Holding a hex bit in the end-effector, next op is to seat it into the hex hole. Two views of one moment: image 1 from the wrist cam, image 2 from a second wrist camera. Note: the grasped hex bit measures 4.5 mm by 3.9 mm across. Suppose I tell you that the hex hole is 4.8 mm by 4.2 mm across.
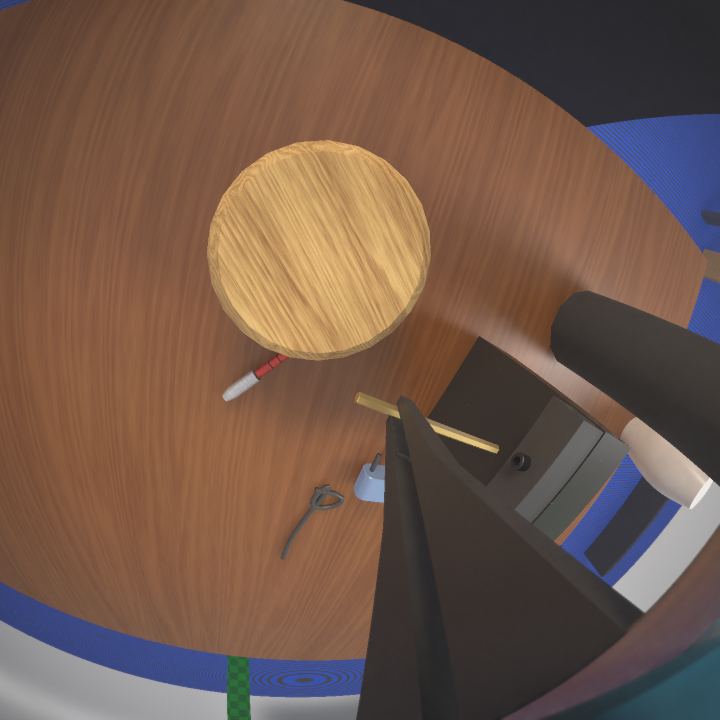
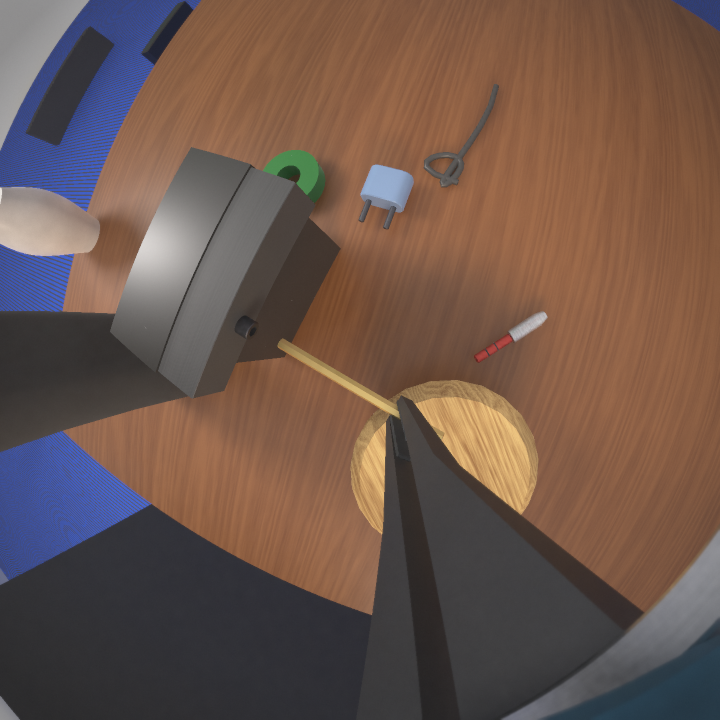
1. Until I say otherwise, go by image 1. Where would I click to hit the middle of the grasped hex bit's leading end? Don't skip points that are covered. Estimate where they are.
(496, 449)
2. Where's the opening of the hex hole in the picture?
(516, 460)
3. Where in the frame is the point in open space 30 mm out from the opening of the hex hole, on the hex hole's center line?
(473, 445)
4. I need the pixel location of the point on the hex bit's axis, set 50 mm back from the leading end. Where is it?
(411, 418)
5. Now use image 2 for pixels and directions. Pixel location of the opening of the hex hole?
(252, 331)
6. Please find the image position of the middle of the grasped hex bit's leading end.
(280, 342)
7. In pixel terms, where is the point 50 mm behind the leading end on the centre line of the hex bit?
(387, 406)
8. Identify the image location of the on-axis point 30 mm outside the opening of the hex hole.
(314, 368)
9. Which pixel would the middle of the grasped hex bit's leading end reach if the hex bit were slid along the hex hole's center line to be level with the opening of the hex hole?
(260, 330)
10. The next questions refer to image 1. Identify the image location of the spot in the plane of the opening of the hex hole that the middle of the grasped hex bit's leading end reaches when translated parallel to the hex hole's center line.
(509, 454)
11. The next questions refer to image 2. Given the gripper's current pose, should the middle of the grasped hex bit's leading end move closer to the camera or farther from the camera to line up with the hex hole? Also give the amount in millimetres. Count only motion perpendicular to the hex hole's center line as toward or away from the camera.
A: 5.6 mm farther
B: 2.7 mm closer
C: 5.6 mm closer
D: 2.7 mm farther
C
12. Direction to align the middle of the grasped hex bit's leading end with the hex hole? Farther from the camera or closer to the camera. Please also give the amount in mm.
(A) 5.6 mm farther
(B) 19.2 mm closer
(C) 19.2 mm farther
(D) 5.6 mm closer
D
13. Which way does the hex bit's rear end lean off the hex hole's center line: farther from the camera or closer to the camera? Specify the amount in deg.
0 deg
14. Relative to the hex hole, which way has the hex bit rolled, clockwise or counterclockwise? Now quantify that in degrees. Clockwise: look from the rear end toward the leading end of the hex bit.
Can't tell exactly from this view: probably between 5 deg clockwise and 25 deg counterclockwise. I'd look again from closer, or from another side.
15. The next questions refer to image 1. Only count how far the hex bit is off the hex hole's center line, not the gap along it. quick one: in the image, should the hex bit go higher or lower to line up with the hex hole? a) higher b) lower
b
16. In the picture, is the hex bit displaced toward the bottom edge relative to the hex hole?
No
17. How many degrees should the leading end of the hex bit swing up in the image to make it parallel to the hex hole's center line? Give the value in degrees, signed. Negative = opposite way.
0
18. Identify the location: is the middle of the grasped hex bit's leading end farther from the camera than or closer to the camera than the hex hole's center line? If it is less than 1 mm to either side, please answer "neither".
farther
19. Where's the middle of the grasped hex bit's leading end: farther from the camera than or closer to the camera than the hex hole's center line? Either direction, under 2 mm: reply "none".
farther
